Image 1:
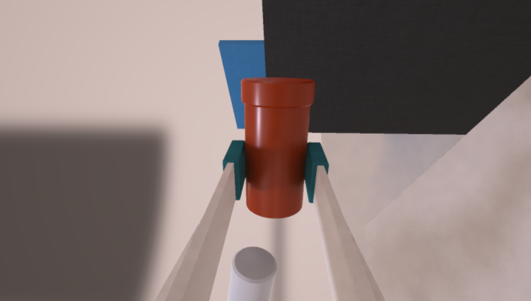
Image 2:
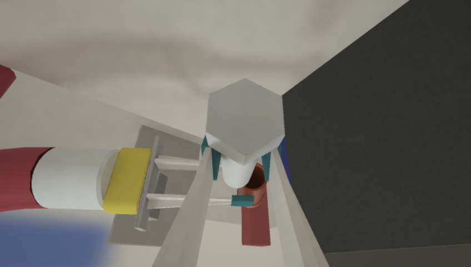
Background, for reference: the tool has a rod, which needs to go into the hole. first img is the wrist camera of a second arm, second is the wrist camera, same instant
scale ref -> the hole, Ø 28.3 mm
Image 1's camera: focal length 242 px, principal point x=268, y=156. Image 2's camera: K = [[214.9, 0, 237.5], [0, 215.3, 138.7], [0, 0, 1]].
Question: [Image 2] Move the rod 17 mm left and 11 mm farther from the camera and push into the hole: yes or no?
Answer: No. That move goes the wrong way. Swing the rod's rear end 3° left and 8° farther from the camera, pivoting on its tip. Move the rod 17 mm right and 11 mm farther from the camera. Then slide it straight in.

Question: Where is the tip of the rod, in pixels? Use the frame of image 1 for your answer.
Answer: x=255, y=261

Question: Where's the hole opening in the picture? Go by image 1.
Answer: x=274, y=202

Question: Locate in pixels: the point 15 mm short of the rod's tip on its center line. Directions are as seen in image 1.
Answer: x=251, y=279

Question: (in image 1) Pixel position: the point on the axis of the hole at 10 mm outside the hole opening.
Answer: x=273, y=216

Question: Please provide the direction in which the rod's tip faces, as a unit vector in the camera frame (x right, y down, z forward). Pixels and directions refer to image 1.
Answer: [0.15, -0.90, -0.40]

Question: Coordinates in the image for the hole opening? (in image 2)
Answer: x=252, y=176

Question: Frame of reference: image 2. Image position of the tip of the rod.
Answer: x=236, y=174

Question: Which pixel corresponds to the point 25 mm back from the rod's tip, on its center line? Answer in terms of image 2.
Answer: x=237, y=167

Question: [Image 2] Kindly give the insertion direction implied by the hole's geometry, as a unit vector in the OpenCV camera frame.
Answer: [0.01, 0.51, 0.86]

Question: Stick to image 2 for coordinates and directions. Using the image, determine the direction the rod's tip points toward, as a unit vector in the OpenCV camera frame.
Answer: [-0.04, 0.39, 0.92]

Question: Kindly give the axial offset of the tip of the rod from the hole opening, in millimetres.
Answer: 30

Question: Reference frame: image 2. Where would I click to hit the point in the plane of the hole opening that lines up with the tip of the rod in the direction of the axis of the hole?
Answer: x=237, y=184

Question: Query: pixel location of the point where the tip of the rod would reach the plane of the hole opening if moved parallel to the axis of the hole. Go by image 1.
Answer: x=254, y=218

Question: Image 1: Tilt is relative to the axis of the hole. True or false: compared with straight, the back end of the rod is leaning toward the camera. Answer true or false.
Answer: false

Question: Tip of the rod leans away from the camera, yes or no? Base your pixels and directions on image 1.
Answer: No
